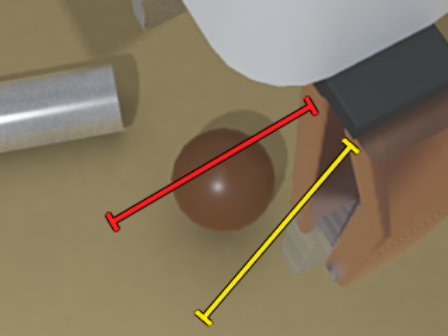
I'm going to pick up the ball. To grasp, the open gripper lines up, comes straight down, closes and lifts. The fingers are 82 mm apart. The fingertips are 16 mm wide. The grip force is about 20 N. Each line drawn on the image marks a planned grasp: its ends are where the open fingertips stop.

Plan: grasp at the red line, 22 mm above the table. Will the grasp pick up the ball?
Yes.
